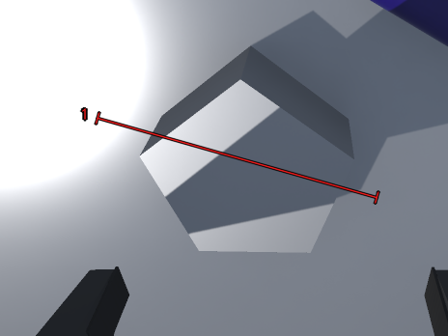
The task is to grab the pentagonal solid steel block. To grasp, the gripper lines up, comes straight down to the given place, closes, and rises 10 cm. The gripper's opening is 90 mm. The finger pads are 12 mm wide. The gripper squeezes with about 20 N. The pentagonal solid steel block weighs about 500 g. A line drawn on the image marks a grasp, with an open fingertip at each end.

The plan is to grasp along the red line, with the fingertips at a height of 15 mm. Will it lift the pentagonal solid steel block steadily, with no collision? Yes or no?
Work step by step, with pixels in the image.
Open fingertips: (97, 118) and (376, 197)
Way in: clear.
The fingers overlap it by 11 mm from their tips.
Width at the pads: 58 mm
Once gripped, the pads press on it head-on.
Weight: about 500 g
Center of mass: (253, 164), 4 mm horizontally from the middle of where it's gripped
The pads can hold that.
Answer: Yes
